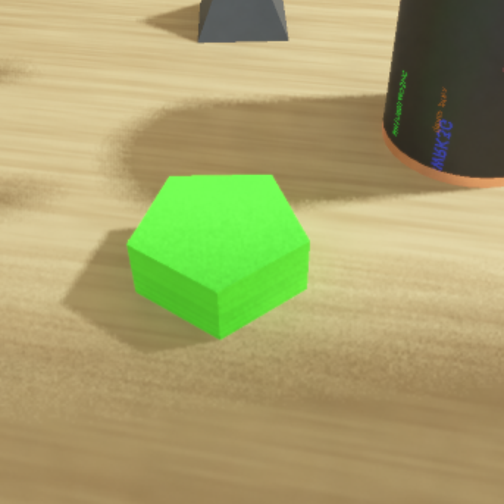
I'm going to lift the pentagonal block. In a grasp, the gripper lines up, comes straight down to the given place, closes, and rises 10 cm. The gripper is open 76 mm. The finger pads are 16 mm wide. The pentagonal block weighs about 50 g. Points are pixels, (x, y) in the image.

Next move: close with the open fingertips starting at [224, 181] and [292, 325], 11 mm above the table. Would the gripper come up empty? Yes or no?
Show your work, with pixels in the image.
Way in: clear.
The fingers overlap it by 12 mm from their tips.
Width at the pads: 50 mm
Once gripped, the pads press on it about 20° from head-on.
Weight: about 50 g
Center of mass: [220, 247], 12 mm horizontally from the middle of where it's gripped
The pads can hold that.
Answer: No
